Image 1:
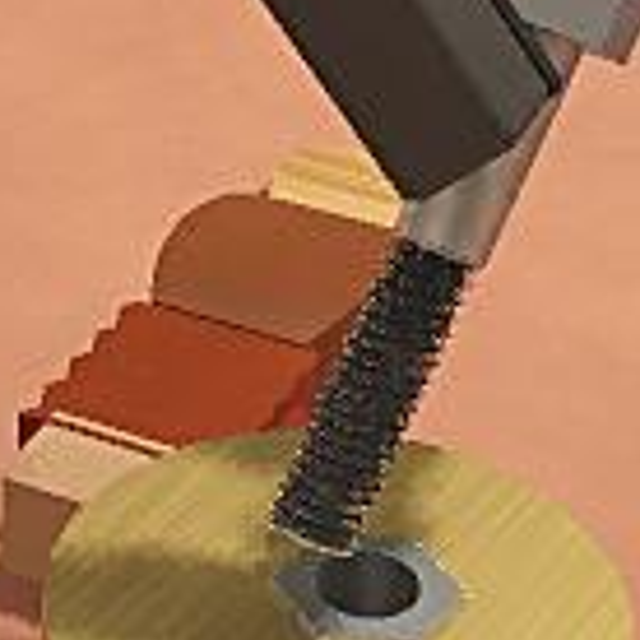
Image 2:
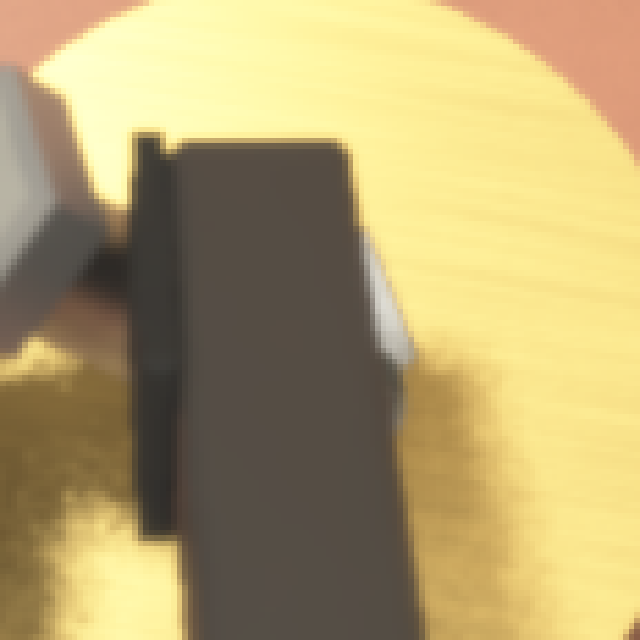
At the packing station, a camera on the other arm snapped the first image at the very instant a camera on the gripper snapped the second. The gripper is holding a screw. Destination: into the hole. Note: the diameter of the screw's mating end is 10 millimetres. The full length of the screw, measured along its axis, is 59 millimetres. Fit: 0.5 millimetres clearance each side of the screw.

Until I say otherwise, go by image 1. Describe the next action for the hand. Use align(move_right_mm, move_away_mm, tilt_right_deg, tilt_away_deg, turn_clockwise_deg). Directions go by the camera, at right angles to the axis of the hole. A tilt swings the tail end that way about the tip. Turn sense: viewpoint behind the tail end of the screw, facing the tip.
align(6.6, 2.0, -17, -27, 0)
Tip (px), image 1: (308, 537)
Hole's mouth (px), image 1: (367, 584)
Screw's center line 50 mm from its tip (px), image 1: (528, 48)
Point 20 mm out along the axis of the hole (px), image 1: (390, 424)
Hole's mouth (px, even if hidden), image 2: (284, 332)
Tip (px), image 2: (347, 404)
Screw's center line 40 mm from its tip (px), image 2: (75, 270)
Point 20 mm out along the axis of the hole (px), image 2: (309, 308)
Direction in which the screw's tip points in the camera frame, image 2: [0.50, 0.32, 0.80]
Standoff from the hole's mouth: 7 mm
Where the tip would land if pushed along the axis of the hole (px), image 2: (337, 409)
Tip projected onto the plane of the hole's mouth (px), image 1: (302, 590)

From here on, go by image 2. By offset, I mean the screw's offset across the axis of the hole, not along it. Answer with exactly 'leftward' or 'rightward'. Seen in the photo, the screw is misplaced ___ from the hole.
rightward

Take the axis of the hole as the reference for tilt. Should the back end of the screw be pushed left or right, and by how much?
Right, 30°
